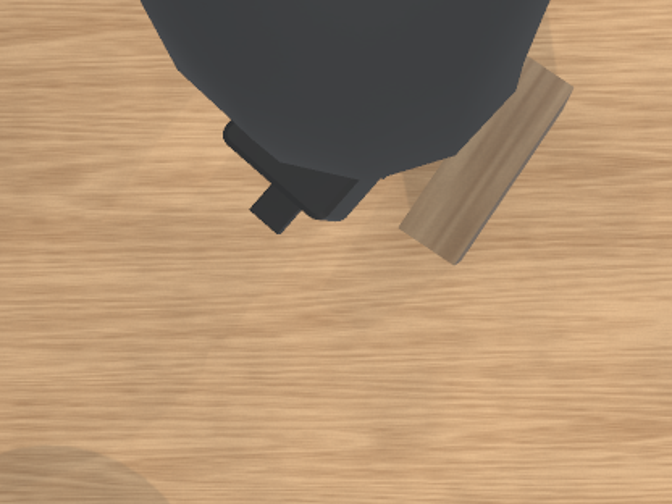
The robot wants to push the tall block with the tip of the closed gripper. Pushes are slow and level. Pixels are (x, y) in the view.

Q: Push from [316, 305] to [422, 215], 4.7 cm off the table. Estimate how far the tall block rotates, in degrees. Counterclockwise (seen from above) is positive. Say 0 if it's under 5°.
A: 0
